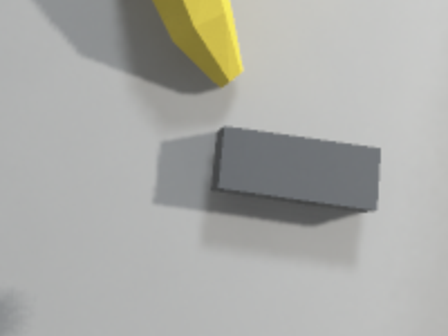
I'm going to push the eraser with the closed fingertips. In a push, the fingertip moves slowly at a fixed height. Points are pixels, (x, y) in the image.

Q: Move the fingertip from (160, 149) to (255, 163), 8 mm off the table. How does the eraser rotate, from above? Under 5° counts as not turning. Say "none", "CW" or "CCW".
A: none

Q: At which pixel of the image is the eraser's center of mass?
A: (294, 169)

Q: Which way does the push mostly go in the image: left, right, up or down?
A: right
